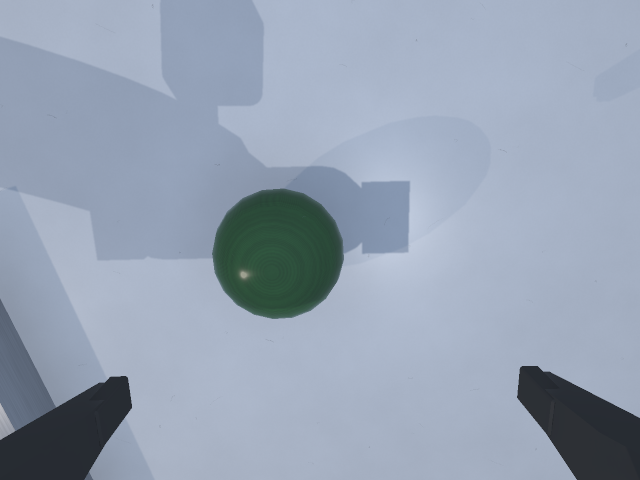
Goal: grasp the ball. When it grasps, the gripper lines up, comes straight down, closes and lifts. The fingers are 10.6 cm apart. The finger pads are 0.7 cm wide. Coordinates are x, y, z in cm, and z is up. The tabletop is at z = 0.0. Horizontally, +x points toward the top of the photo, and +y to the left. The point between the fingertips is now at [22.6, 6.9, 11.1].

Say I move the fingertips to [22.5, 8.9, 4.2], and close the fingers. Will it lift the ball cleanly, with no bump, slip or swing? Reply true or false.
false

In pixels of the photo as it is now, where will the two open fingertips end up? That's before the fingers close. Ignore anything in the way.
[158, 304] and [396, 298]

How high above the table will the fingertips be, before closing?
4.2 cm

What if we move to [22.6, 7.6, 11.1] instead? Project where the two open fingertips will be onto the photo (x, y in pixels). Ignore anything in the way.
[105, 391] and [492, 382]

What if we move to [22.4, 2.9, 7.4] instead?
[288, 338] and [577, 331]

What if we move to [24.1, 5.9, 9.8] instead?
[181, 323] and [536, 314]
